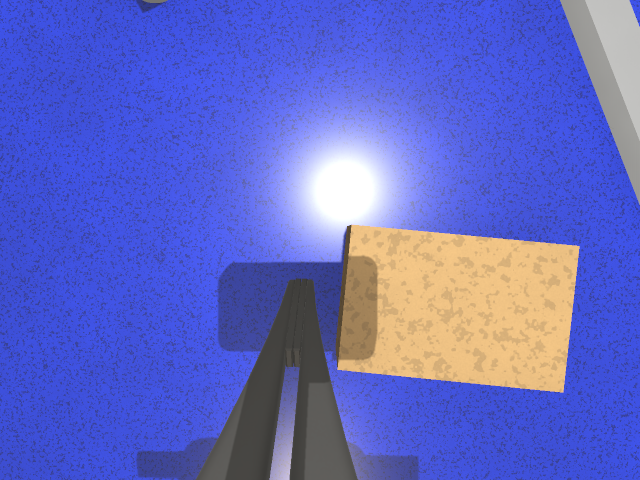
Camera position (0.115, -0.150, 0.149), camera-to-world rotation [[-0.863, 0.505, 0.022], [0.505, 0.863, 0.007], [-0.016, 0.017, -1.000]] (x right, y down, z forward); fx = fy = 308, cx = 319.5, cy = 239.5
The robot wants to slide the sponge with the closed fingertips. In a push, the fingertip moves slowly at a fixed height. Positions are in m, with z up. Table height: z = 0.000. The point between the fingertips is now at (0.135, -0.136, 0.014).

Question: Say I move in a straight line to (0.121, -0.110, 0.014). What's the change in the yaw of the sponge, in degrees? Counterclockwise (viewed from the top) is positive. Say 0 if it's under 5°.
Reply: 11
